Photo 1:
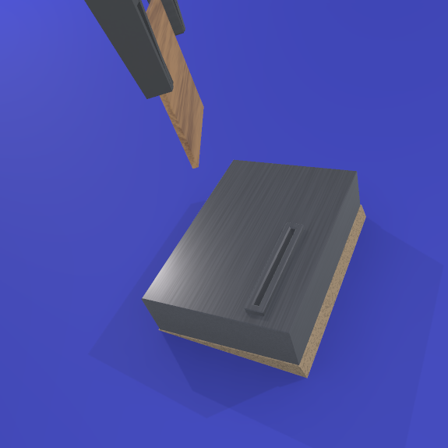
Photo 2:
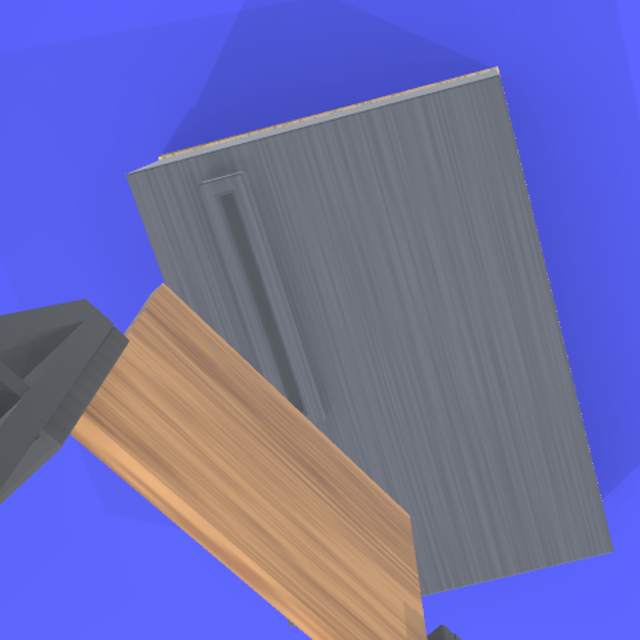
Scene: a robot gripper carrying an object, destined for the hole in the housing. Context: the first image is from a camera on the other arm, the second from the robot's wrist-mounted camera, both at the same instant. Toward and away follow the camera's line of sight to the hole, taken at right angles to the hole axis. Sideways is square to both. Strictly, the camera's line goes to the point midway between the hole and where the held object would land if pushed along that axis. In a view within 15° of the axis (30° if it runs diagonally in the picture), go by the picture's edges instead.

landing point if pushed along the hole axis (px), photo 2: (344,287)
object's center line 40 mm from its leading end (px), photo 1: (156,34)

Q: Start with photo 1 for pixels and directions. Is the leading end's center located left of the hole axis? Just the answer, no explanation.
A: yes

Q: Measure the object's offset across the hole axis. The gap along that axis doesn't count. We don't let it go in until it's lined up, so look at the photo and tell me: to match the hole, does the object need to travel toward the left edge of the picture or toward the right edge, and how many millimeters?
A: Toward the right edge, 14 mm

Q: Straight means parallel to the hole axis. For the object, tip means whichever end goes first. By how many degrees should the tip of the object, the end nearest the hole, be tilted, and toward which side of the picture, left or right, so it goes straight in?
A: 4° to the left

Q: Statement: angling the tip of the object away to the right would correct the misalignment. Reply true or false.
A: false
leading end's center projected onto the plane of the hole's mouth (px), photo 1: (242,258)
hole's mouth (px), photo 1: (275,263)
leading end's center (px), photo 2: (287,409)

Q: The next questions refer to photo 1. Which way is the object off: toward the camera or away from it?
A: Away from the camera, 10 mm.

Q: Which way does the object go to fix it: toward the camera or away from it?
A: Toward the camera, 10 mm.
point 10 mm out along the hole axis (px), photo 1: (271,249)
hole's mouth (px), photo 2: (262,308)

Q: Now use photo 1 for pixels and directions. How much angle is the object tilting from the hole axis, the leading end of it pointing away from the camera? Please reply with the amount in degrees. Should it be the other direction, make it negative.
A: -6

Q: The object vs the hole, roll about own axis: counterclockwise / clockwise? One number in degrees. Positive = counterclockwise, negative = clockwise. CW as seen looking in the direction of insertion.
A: 27
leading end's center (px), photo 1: (198,135)
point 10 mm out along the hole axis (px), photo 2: (253,321)

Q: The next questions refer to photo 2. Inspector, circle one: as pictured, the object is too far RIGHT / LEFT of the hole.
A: Right

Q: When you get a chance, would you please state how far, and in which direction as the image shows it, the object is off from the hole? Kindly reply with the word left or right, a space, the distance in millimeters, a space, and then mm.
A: right 12 mm
